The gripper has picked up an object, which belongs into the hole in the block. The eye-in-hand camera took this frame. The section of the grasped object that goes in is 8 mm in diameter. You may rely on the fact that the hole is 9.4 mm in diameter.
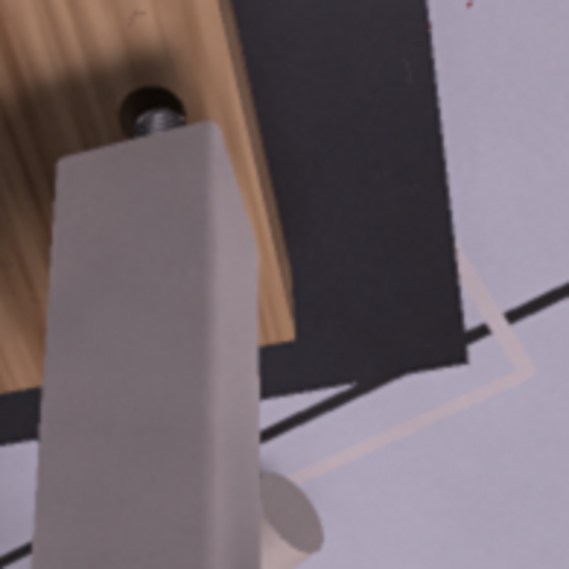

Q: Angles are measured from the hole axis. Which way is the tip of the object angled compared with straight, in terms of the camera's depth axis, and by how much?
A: Toward the camera, 2°
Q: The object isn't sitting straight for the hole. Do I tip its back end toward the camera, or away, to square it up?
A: Toward
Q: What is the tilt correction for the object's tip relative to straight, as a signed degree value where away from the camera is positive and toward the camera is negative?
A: +2°
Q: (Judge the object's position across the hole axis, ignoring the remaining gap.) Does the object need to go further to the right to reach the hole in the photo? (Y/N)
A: N
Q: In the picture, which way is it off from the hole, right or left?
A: right
